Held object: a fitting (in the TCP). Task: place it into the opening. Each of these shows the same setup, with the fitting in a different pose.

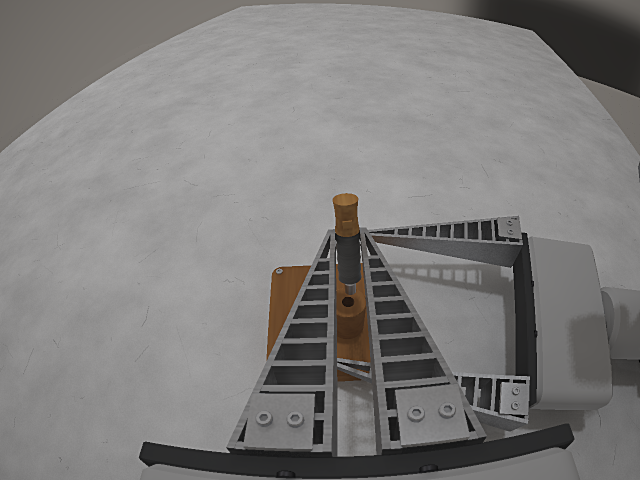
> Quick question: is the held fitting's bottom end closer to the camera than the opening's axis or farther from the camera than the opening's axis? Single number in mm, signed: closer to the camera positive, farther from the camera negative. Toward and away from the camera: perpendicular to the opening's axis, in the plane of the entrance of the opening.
1.3
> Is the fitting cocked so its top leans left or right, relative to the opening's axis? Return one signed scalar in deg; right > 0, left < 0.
-4
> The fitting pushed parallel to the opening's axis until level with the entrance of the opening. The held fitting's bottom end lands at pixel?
[350, 303]

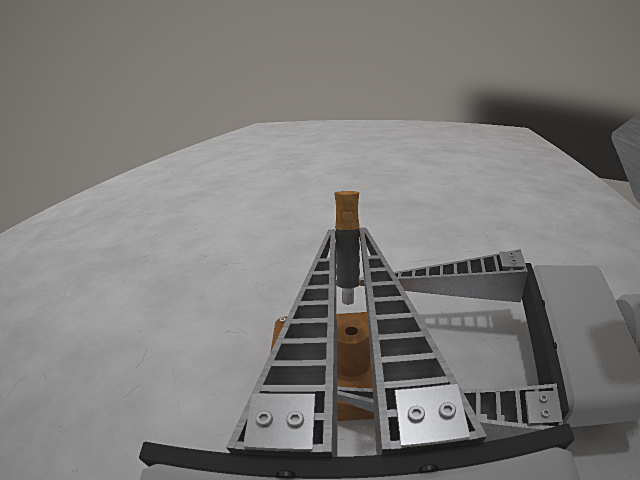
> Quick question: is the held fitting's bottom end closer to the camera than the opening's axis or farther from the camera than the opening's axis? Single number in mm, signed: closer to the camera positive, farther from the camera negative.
0.7
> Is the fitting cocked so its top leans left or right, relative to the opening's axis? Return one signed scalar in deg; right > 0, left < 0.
1
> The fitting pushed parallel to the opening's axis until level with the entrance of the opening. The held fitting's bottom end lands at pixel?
[348, 331]

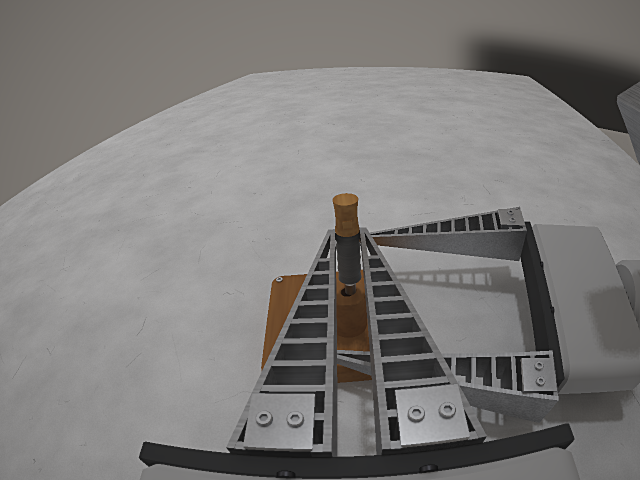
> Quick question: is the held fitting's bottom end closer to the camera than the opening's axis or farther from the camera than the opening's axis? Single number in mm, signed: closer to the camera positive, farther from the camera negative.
-0.3
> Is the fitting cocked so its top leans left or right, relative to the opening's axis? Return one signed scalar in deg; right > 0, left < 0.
0
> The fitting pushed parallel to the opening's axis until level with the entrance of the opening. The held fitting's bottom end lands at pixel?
[350, 291]
